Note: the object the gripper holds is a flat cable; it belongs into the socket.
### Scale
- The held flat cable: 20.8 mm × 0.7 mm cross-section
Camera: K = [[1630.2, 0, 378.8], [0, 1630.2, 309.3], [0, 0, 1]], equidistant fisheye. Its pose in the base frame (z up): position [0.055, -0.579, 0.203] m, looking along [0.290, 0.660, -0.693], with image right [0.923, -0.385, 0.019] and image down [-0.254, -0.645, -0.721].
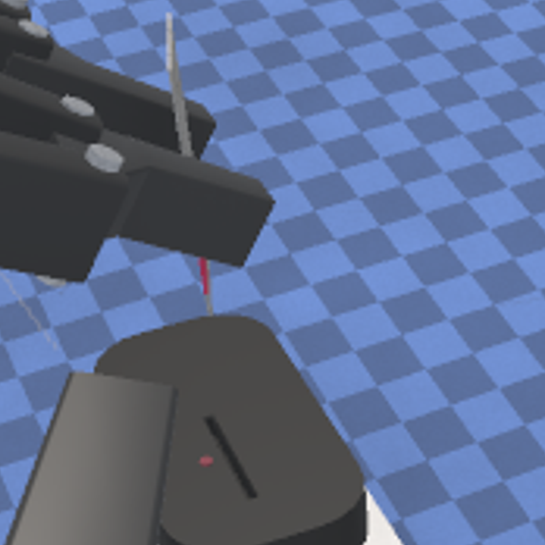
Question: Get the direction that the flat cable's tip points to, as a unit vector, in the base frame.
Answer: [0.03, -0.21, -0.98]

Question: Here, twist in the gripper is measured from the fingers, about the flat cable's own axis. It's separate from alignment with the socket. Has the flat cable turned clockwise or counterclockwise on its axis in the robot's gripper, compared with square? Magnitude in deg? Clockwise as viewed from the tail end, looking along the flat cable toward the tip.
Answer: Clockwise, 16°

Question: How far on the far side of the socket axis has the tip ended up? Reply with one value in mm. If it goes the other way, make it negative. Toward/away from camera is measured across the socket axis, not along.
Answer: 16

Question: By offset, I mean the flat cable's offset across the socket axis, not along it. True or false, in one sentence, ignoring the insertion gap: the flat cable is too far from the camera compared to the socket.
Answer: True, it is too far from the camera.

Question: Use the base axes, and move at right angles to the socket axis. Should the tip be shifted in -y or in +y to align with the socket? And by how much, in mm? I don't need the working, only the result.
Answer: -y, 15 mm

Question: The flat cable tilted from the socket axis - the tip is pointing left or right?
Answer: Right

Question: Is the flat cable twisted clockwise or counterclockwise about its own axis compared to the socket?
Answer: Clockwise

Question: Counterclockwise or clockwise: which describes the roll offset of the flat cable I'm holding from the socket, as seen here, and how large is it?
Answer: Clockwise, 16°.

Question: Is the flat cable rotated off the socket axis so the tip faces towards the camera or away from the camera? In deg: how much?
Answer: Towards, 1°

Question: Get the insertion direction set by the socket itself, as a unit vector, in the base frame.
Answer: [0.00, -0.19, -0.98]

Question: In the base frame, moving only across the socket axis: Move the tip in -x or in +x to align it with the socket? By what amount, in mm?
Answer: -x, 4 mm
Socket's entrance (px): (229, 455)
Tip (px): (208, 279)
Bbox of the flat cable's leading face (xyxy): [204, 245, 212, 316]
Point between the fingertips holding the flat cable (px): (220, 182)
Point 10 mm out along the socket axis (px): (222, 403)
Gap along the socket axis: 22 mm
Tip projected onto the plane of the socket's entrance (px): (224, 395)
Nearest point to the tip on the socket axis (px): (213, 337)
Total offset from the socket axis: 16 mm
